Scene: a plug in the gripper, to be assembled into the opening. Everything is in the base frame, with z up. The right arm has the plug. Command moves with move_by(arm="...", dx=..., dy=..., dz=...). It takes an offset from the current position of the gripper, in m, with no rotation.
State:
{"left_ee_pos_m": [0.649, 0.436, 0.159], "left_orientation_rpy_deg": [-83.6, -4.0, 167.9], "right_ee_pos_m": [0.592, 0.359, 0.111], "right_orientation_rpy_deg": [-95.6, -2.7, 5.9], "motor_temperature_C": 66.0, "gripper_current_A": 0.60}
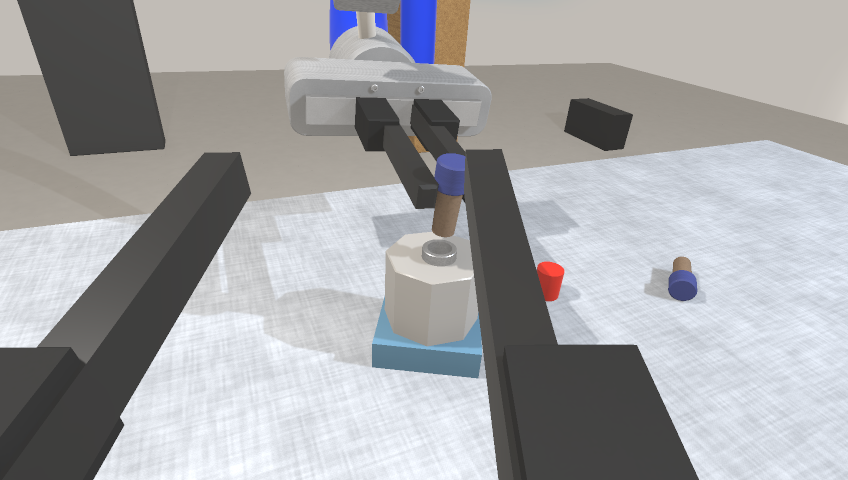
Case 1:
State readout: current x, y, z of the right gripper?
[0.592, 0.359, 0.111]

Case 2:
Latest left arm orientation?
[-83.6, -4.0, 167.9]

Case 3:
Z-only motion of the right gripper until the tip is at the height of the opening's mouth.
move_by(arm="right", dx=0.000, dy=0.000, dz=-0.011)
